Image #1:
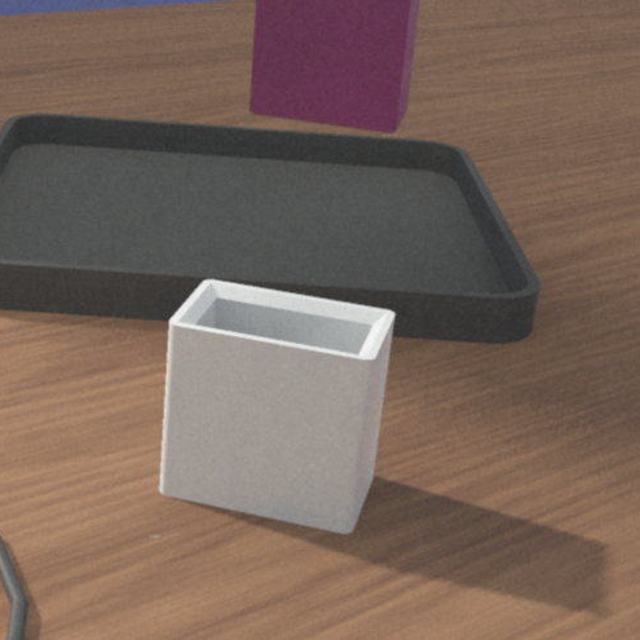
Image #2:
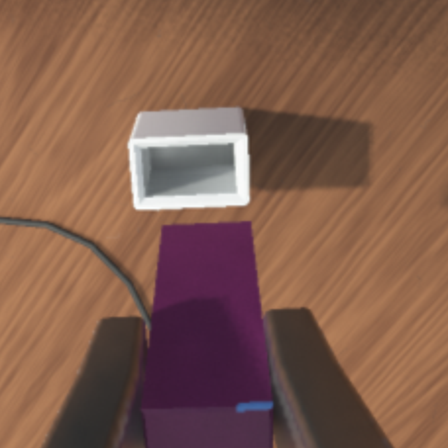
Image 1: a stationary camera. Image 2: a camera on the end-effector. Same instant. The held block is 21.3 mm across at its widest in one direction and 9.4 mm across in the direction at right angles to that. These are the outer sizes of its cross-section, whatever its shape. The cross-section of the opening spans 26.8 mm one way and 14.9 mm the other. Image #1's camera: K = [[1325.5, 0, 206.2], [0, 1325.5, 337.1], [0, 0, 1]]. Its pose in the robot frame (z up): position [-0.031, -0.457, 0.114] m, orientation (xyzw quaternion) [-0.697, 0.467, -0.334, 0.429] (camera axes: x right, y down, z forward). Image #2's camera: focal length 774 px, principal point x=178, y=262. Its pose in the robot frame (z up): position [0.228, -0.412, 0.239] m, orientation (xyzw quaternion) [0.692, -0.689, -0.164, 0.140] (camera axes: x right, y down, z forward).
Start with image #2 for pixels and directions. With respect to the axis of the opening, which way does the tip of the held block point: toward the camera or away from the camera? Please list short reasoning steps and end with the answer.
Tip at x=207, y=239
50 mm back along its center line: x=207, y=360
If it were straight, that would be at x=206, y=345
The difference has a component of 15.2 px away from the camera
At about 4.62 px/mm, that's 15.2 / 4.62 = 3.3 mm
Its back end leans asin(3.3 / 50) = 4° that way, so its tip points toward the camera
Answer: toward
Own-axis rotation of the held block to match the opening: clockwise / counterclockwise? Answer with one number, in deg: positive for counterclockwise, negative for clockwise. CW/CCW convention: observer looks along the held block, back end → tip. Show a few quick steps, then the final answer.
Across its tip, its midline runs from x=165, y=241 to x=248, y=237
Matched to the opening, that would run from x=165, y=241 to x=248, y=237
So it's rolled about 0°
Answer: 0
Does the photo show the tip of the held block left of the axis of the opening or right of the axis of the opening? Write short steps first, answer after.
Tip at x=207, y=239, opening at x=189, y=172
Gap along the axis ≈ 35.1 mm
Pushed straight in, it lands at x=207, y=190
Its miss has a component of 18.3 px right
Scale that way ≈ 3.54 px/mm
Offset = 18.3 / 3.54 = 5.2 mm
Answer: right
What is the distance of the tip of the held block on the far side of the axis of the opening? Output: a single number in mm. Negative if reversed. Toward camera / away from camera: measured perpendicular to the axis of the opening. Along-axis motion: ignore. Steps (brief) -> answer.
Image #2: tip at x=207, y=239, opening at x=189, y=172
Image #1: tip at x=328, y=115, opening at x=284, y=317
Let g be the gap along the axis, d the offset away from image #2's camera, and s the offset to the right in image #2
s ≈ 5.2 mm
In image #2 it looks 15.8 mm out along the axis: 0.31 g + 0.95 d - 0.04 s = 15.8
In image #1 it looks 29.8 mm out along the axis: 0.92 g - 0.37 d - 0.11 s = 29.8
Solving: g = 35.2 mm, d = 5.4 mm
Answer: 5.4
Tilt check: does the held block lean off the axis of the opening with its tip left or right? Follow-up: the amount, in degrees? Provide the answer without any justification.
0 degrees
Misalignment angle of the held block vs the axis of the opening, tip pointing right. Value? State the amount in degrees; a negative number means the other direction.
0
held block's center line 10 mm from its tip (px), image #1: x=334, y=47
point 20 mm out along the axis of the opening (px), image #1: x=295, y=198
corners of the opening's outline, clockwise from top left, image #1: x=217, y=287, x=374, y=315, x=357, y=349, x=191, y=319
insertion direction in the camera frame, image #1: [-0.06, 0.91, 0.41]
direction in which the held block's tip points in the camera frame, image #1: [-0.05, 0.88, 0.47]
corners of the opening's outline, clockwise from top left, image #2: x=140, y=149, x=236, y=144, x=238, y=195, x=144, y=199
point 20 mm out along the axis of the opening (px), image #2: x=188, y=196
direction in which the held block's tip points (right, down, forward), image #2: [0.03, -0.48, 0.88]
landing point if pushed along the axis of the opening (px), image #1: x=305, y=335
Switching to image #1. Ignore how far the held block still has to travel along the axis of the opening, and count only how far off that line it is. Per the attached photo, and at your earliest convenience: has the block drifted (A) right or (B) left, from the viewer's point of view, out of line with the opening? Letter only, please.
A
